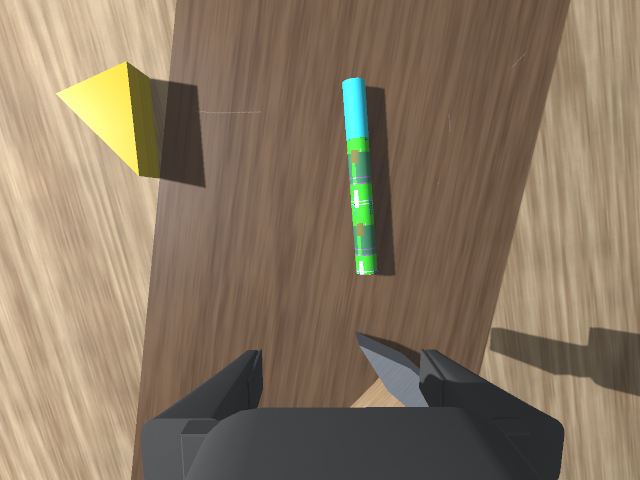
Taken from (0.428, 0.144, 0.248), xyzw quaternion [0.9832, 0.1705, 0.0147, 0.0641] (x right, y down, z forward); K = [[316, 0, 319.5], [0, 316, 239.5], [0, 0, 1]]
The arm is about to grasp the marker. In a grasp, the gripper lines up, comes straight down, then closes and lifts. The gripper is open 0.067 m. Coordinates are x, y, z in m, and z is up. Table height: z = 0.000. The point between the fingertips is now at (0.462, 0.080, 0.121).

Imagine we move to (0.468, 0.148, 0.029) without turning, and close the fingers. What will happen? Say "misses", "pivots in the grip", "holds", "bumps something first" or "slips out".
misses

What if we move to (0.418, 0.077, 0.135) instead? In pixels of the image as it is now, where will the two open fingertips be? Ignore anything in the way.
(143, 359) and (321, 358)

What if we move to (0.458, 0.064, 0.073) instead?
(262, 347) and (377, 347)

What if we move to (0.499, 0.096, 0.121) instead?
(358, 361) and (515, 361)

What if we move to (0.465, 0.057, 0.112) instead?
(258, 403) and (402, 403)
